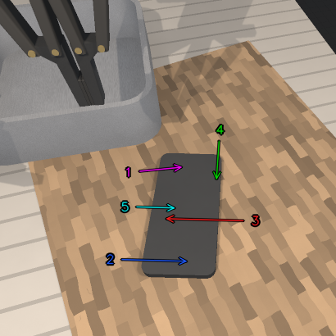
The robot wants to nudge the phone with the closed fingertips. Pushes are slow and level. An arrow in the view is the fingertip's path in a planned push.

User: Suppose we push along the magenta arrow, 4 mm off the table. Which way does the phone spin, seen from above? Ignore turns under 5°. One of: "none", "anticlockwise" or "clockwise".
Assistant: clockwise
